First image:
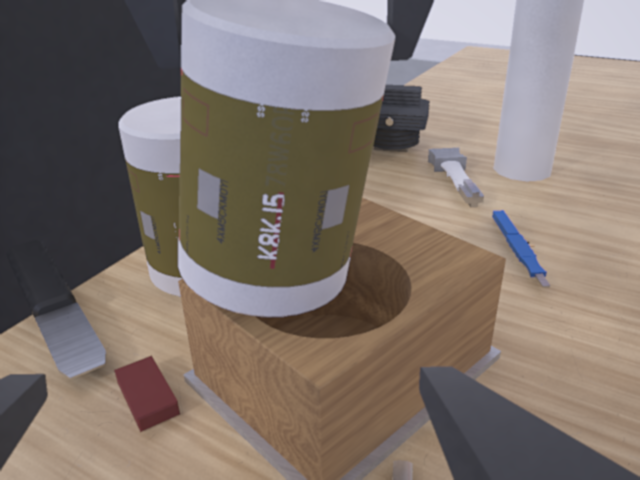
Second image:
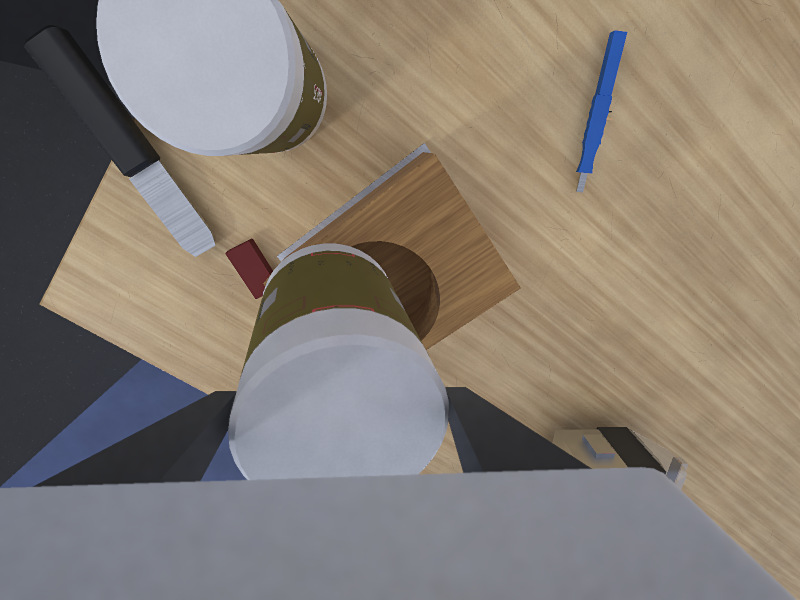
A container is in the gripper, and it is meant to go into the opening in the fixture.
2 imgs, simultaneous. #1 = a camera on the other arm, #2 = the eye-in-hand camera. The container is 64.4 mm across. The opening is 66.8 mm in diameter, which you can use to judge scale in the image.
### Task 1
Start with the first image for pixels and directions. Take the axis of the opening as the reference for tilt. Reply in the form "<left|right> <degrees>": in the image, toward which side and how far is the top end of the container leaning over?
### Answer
right 9
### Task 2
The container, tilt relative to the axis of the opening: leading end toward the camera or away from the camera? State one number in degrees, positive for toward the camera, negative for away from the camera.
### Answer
-2
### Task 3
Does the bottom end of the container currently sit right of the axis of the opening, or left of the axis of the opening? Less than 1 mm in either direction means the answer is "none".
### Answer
left
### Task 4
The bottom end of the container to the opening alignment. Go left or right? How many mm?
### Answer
right, 24.3 mm
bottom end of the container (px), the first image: (263, 266)
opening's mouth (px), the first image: (326, 283)
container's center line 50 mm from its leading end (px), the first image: (276, 147)
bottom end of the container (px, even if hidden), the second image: (330, 304)
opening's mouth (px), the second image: (377, 302)
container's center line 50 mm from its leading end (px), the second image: (336, 356)
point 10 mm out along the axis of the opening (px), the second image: (377, 310)
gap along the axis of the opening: 8.5 mm
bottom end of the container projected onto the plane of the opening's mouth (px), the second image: (331, 298)
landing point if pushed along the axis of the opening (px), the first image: (265, 284)
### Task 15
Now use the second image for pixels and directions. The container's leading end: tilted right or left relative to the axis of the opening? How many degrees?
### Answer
left, 9 degrees
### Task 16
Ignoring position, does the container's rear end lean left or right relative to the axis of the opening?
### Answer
right
